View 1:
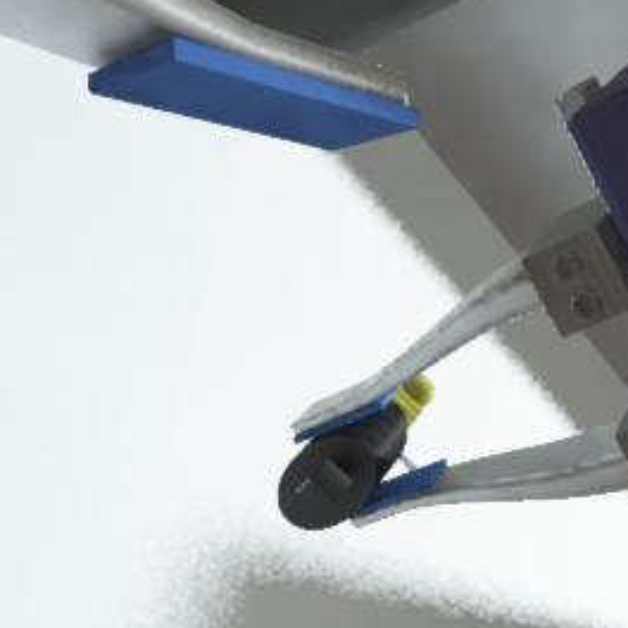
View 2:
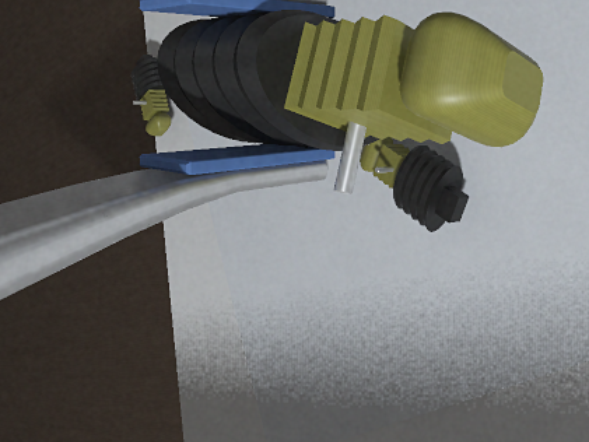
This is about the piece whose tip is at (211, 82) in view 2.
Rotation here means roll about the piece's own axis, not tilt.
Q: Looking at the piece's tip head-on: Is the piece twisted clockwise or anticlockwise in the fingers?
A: Anticlockwise
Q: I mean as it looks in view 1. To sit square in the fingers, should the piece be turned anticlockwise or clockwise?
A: Clockwise
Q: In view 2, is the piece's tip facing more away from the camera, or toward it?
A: Away
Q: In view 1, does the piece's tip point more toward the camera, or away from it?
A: Toward
